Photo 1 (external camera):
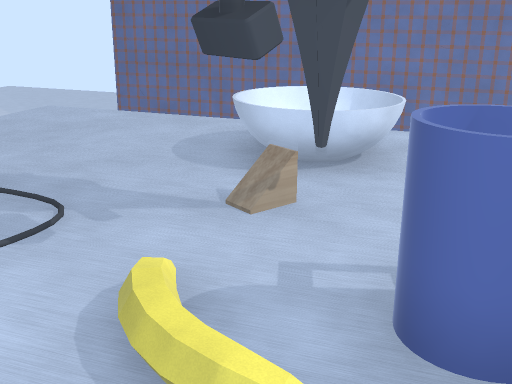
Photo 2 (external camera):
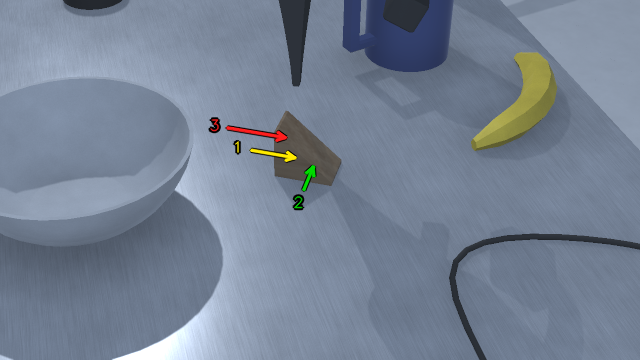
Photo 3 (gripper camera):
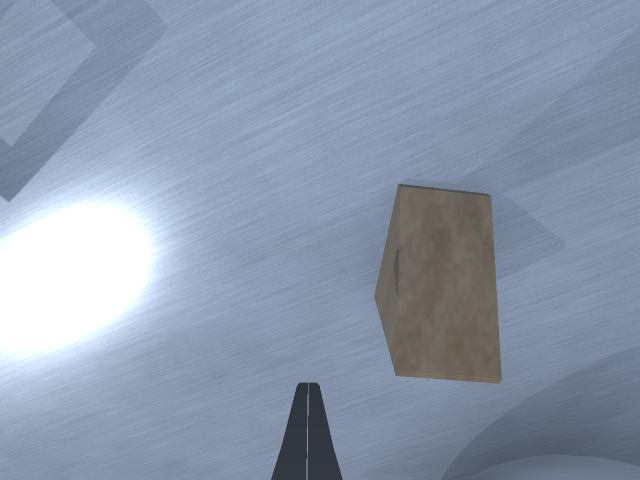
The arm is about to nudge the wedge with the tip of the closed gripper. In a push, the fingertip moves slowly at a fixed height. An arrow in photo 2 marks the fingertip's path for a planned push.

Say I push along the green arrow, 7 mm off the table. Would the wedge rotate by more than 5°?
Yes.
